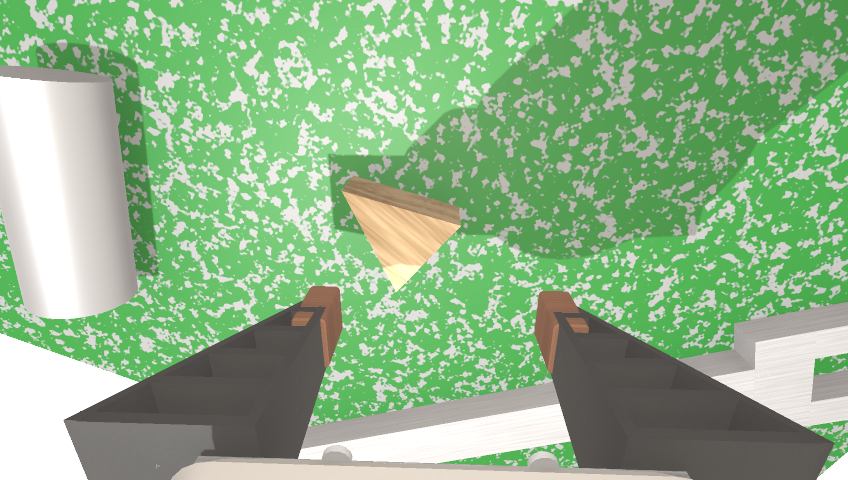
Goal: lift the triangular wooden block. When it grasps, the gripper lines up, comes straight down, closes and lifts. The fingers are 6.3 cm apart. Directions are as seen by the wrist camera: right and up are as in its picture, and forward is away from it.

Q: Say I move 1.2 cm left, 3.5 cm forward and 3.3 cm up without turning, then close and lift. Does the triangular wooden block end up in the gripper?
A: Yes
